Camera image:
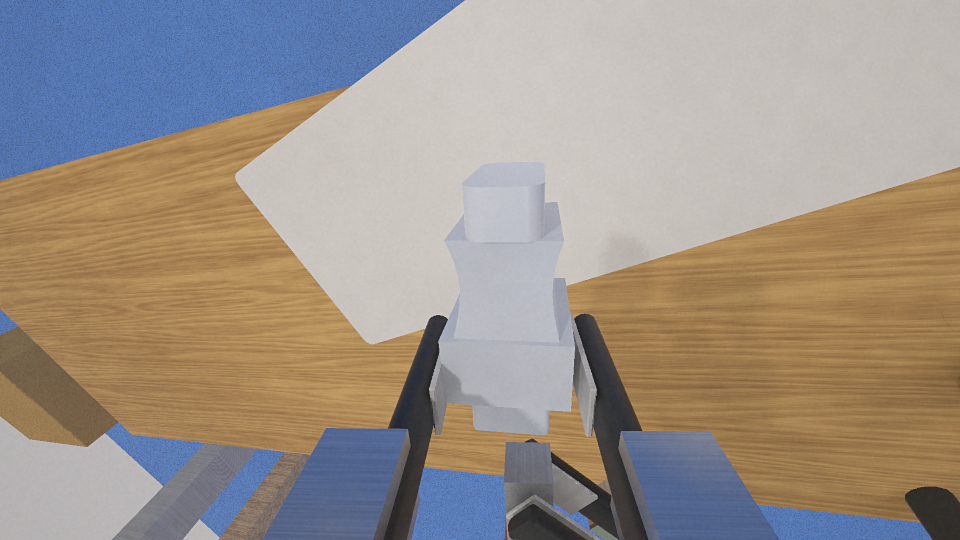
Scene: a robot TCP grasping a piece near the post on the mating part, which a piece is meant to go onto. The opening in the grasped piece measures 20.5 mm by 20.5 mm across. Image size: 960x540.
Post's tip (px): x=528, y=461
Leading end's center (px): x=513, y=405
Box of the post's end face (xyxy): [503, 441, 553, 484]
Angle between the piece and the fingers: 90 degrees
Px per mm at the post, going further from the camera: 2.1
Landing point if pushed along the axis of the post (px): x=515, y=456

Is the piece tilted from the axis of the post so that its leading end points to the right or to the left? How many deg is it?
Left, 1 degree

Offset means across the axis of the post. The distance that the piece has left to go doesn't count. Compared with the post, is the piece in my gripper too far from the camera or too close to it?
It's too far from the camera.

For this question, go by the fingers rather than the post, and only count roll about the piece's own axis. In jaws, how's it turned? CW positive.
+5°

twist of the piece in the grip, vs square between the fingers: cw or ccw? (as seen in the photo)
cw

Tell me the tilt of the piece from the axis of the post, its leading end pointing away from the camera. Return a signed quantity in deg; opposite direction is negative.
1

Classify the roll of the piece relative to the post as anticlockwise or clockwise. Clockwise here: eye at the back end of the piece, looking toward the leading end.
Clockwise

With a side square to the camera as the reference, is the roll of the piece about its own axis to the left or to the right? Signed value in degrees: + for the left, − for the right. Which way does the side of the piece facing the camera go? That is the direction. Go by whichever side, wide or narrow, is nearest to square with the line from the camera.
5
